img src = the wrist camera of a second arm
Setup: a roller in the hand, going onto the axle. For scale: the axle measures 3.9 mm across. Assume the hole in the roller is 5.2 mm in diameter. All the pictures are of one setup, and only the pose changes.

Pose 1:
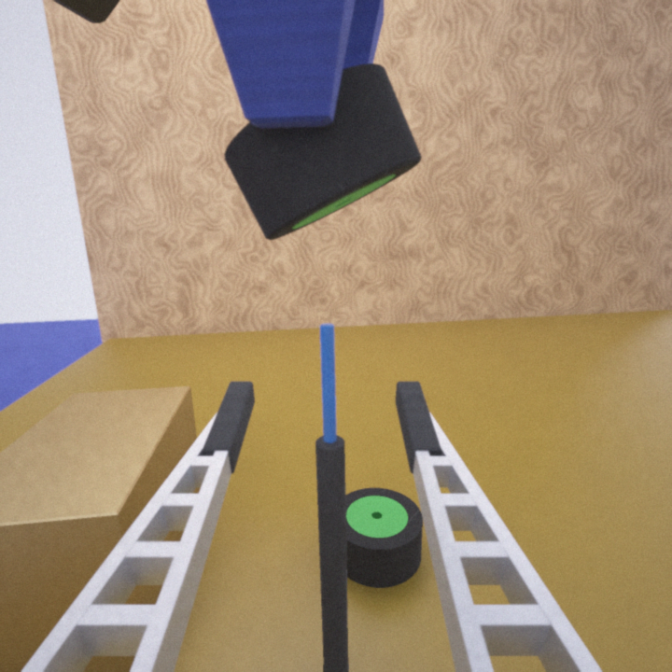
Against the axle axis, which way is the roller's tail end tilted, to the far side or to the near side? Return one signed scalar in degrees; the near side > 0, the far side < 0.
-2

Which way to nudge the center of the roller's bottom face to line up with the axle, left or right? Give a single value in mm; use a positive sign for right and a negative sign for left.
-5.0

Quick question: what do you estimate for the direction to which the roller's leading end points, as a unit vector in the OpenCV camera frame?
[0.44, 0.87, 0.21]

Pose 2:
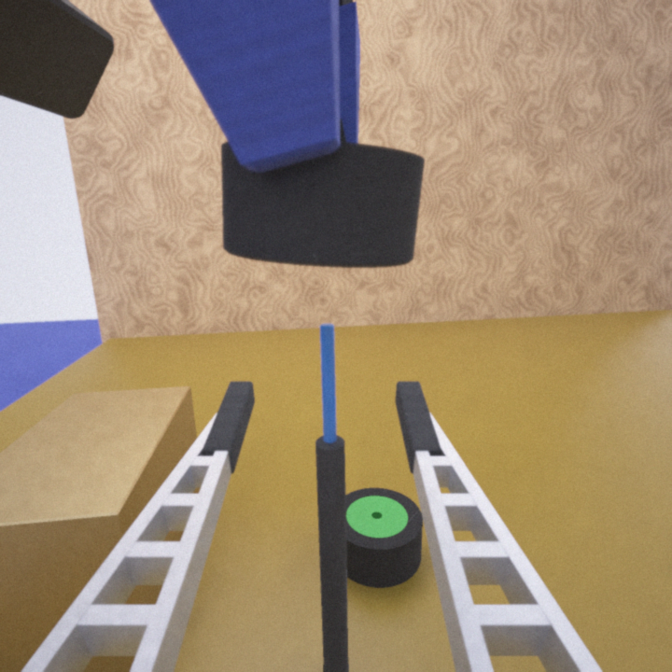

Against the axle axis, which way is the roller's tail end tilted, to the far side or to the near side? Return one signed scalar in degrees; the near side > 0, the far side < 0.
+2

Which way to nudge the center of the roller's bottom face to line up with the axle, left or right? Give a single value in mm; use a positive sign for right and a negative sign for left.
+1.5

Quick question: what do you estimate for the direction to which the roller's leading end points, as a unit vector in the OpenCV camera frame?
[-0.06, 0.95, 0.29]

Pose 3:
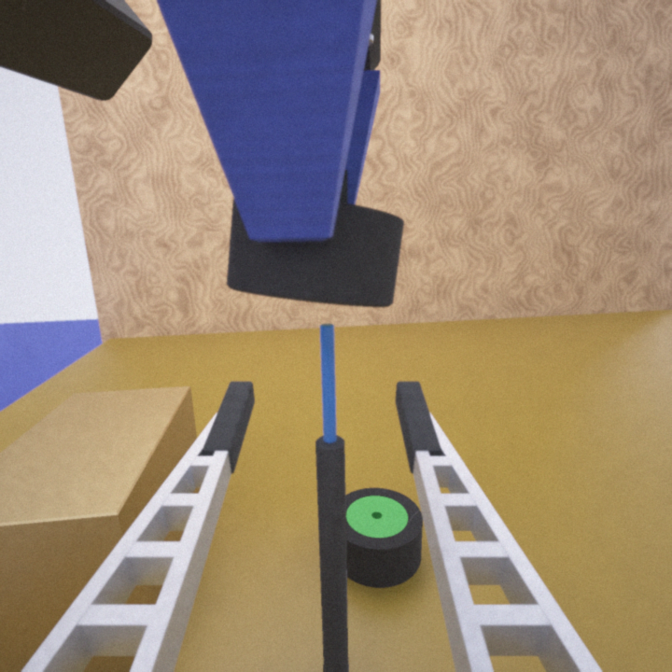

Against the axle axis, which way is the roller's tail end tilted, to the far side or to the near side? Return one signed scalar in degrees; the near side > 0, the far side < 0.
-6

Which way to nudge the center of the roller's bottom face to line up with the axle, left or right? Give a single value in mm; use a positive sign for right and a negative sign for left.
+4.2

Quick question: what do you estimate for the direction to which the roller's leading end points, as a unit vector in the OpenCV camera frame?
[-0.12, 0.98, 0.15]

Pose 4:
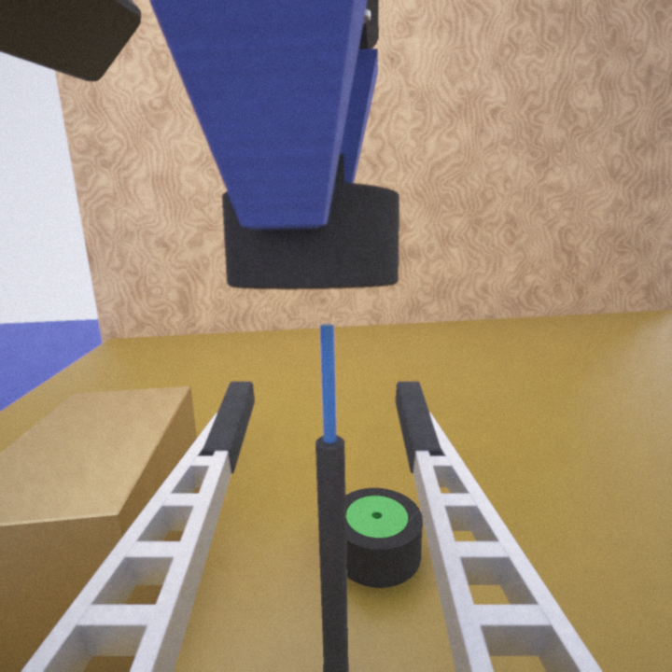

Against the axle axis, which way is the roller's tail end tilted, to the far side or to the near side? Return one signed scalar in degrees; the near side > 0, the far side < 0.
-5

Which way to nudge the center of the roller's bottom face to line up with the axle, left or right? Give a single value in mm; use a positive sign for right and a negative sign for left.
+3.3

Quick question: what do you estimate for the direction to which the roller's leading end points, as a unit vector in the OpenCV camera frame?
[0.01, 0.99, 0.17]
